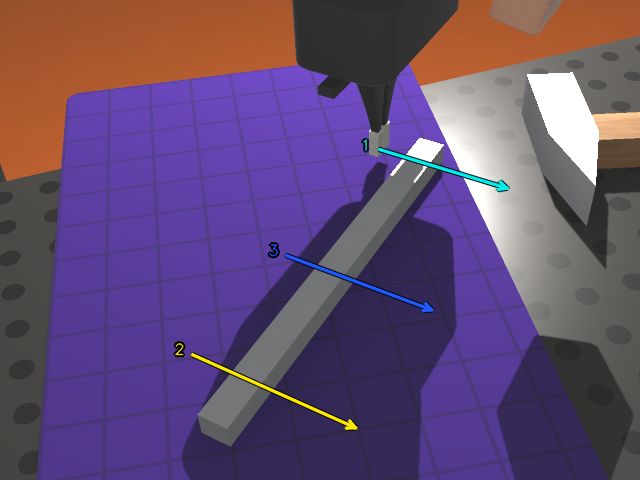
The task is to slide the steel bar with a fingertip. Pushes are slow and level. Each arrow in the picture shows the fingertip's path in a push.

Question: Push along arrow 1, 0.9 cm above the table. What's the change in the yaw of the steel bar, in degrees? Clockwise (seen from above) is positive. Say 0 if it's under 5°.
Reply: 25
